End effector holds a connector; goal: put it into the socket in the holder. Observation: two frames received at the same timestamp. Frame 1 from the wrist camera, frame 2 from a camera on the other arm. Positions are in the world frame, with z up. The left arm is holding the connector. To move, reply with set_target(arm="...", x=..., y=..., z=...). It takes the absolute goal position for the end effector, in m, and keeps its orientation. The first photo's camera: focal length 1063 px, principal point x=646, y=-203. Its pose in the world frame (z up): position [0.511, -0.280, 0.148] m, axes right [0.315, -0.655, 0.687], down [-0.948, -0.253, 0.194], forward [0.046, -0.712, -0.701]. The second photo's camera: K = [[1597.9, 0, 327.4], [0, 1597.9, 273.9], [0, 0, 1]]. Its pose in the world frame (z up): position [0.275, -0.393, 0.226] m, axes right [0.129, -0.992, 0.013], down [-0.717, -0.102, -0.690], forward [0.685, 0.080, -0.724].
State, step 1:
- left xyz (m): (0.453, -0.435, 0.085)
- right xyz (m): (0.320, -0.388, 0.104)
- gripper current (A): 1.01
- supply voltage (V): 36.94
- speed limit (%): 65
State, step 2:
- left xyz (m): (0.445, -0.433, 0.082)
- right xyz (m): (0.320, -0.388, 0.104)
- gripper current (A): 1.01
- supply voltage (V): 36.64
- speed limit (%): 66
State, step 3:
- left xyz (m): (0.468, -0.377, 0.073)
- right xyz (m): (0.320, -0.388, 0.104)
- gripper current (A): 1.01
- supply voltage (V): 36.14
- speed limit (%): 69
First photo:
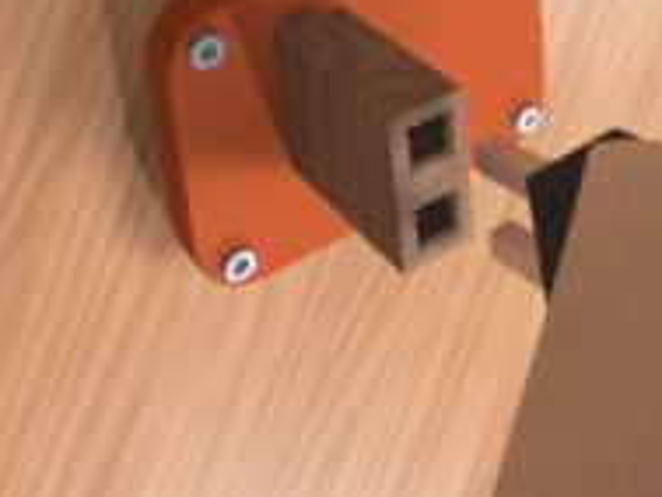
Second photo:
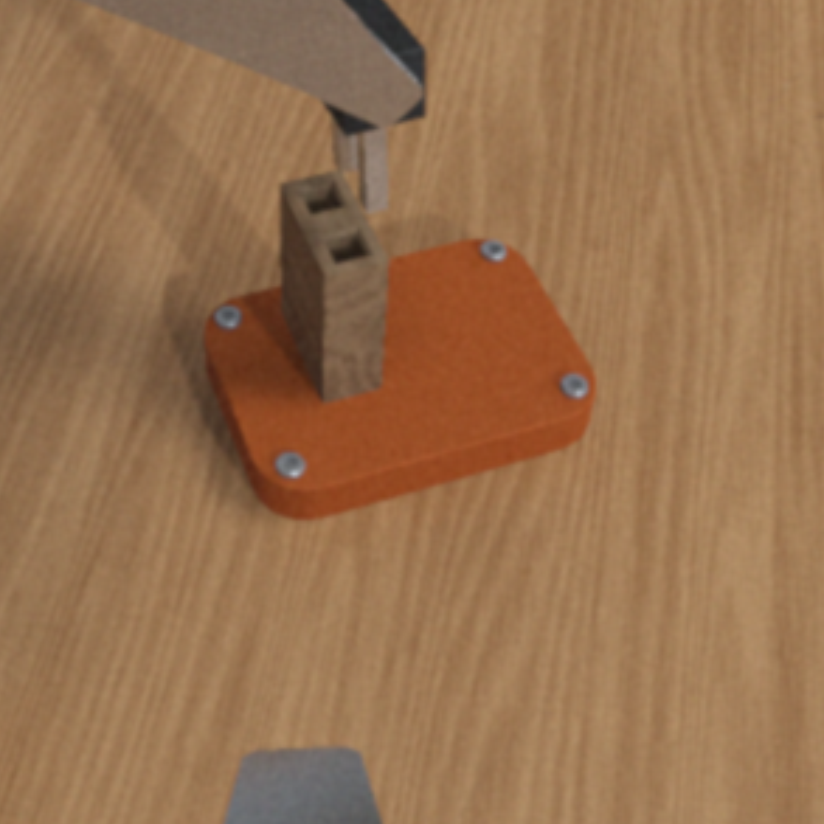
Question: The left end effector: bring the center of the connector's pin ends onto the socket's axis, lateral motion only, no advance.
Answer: set_target(arm="left", x=0.466, y=-0.373, z=0.073)

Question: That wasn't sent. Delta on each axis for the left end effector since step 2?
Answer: (0.023, 0.056, -0.009)

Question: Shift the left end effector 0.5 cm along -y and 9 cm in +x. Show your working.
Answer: Now at (0.468, -0.377, 0.073)
Move by (0.090, -0.005, 0.000)
x: 0.468 + 0.090 = 0.558
y: -0.377 - 0.005 = -0.382
z: 0.073 + 0.000 = 0.073
Final answer: set_target(arm="left", x=0.558, y=-0.382, z=0.073)
